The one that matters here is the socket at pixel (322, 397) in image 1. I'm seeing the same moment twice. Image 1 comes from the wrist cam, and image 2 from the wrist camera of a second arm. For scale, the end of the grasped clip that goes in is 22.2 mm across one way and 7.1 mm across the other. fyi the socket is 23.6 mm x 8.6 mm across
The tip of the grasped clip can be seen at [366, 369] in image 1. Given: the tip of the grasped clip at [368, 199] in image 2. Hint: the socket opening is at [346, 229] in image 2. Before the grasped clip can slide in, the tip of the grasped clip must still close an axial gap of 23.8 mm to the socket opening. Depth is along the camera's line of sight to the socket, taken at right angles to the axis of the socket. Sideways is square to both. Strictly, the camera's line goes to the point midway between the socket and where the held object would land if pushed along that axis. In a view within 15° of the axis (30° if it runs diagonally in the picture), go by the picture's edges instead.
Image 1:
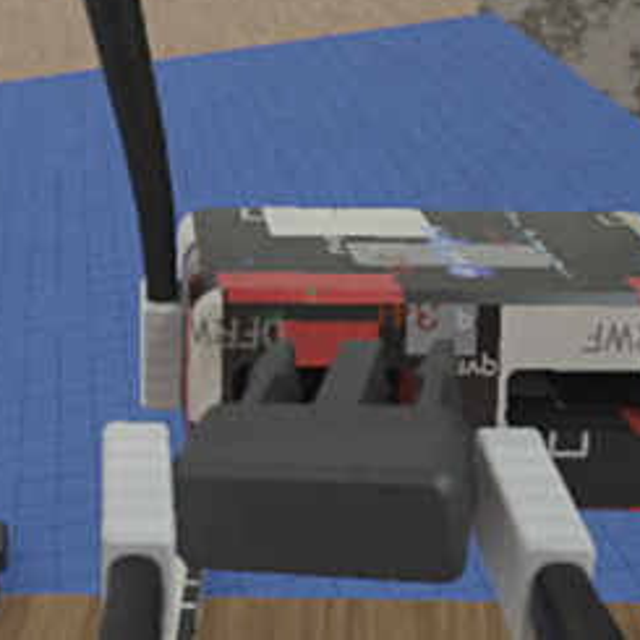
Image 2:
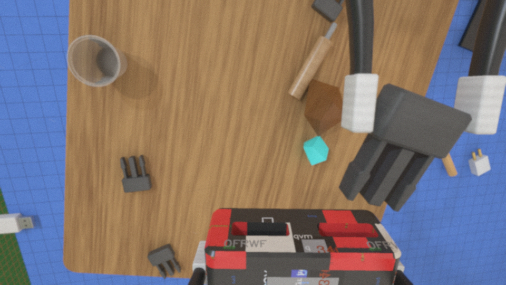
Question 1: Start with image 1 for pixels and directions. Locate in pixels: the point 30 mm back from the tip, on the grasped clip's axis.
[319, 495]
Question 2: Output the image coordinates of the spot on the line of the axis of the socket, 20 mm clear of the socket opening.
[349, 474]
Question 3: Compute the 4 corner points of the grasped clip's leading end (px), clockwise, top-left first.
[275, 338], [454, 338], [461, 402], [282, 399]
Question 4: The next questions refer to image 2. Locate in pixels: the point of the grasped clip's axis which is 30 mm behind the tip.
[418, 116]
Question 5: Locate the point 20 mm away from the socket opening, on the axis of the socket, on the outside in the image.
[353, 187]
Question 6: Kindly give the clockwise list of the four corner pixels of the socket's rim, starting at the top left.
[315, 222], [370, 223], [379, 237], [320, 236]
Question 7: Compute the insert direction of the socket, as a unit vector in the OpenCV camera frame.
[-0.01, 0.94, 0.35]
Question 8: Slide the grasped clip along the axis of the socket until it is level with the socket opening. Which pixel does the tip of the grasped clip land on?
[357, 256]
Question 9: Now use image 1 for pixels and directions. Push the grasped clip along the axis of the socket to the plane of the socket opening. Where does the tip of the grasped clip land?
[331, 290]
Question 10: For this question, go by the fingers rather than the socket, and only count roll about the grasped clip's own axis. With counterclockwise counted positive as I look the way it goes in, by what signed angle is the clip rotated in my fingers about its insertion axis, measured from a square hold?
8°
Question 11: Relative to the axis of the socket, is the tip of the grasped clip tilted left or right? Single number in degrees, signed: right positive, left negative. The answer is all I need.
17
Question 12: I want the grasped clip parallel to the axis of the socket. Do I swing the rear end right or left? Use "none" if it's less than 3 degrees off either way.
Right
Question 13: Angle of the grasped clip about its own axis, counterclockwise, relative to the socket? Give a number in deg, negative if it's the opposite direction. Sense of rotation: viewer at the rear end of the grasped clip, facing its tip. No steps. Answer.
8
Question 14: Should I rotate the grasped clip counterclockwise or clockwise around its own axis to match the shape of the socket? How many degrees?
Clockwise, 8 degrees
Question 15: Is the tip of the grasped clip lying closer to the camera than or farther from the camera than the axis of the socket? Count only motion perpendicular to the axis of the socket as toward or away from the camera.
Closer
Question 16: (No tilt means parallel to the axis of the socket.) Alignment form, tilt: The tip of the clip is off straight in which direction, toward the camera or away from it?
The tip is off straight by 8° away from the camera.
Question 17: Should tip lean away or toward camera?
toward
